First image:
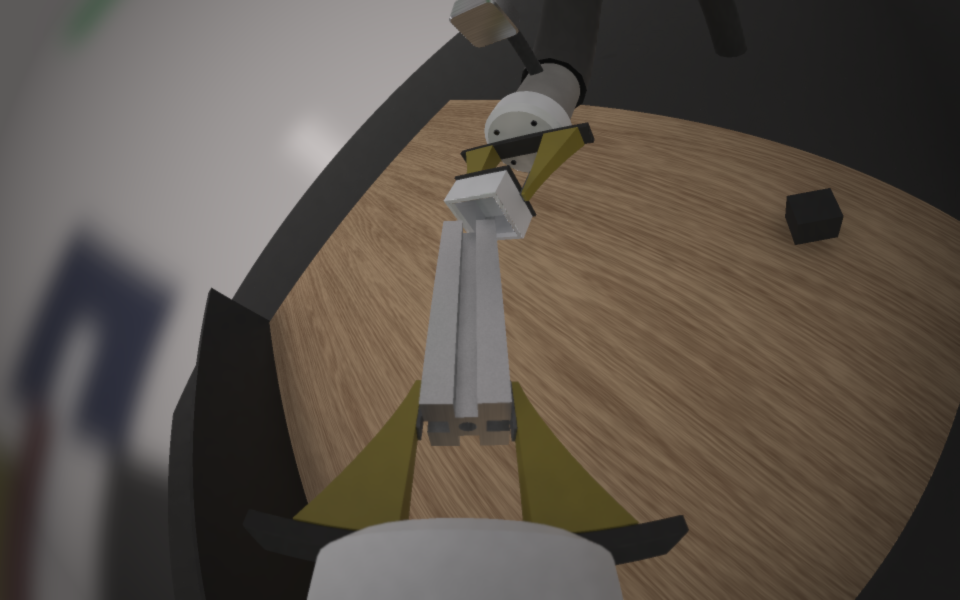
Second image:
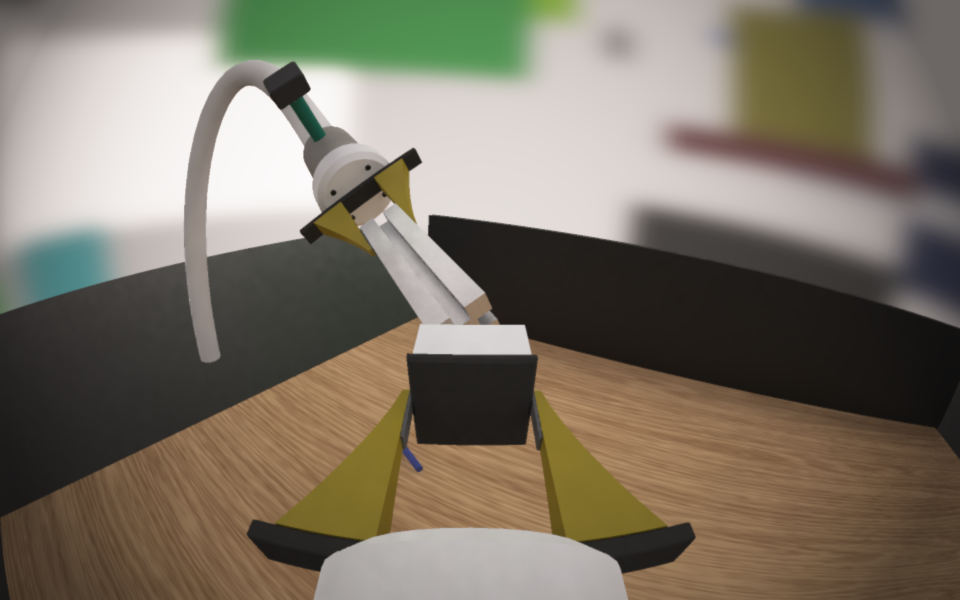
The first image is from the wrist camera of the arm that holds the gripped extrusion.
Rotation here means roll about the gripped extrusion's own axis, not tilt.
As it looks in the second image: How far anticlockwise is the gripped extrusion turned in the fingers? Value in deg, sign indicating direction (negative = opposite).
-3.7
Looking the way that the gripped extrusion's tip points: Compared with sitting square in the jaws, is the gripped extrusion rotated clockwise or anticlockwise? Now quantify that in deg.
3.7° anticlockwise
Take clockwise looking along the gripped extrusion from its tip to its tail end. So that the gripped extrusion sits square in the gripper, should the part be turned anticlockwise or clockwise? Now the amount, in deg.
3.7° anticlockwise
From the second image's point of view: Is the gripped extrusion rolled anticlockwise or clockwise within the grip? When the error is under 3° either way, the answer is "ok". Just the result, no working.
Clockwise
